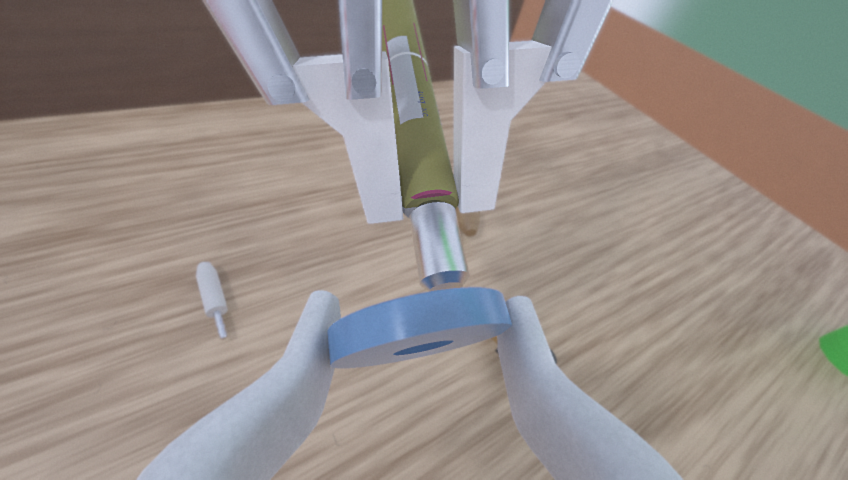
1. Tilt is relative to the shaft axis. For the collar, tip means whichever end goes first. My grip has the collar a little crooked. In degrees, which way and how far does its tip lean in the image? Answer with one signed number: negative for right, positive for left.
3°
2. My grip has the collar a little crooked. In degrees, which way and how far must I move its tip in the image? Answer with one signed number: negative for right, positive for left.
-3°
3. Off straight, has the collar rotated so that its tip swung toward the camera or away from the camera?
Toward the camera
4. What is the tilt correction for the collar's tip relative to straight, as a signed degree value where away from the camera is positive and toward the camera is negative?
+3°
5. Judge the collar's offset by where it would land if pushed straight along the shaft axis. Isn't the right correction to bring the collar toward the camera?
No
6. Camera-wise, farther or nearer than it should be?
Nearer
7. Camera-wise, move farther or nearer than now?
Farther
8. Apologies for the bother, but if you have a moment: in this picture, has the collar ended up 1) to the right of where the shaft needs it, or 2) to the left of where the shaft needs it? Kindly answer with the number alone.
2
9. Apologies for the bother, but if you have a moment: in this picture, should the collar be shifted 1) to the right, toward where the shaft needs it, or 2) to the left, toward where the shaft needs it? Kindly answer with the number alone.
1
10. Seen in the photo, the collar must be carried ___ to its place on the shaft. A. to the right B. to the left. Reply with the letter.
A
